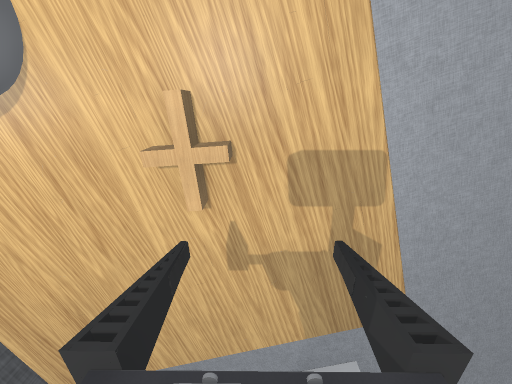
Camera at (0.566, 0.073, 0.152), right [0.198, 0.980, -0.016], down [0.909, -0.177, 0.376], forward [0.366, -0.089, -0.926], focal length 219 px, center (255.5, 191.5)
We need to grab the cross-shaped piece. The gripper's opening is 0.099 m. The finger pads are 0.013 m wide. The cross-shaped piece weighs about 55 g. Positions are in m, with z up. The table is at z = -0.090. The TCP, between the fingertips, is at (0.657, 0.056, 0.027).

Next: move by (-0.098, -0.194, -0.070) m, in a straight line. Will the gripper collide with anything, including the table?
No

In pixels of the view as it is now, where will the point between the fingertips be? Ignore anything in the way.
(27, 145)

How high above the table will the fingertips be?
0.048 m

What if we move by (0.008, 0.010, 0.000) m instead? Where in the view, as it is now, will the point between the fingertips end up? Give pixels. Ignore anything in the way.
(277, 255)

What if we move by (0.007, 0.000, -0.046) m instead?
(262, 223)

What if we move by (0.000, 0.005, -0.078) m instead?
(265, 200)

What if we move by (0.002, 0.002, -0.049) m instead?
(263, 216)

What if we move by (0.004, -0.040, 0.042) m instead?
(189, 316)

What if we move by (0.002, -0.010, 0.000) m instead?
(247, 253)

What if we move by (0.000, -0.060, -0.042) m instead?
(194, 230)

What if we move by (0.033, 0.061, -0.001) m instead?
(352, 272)
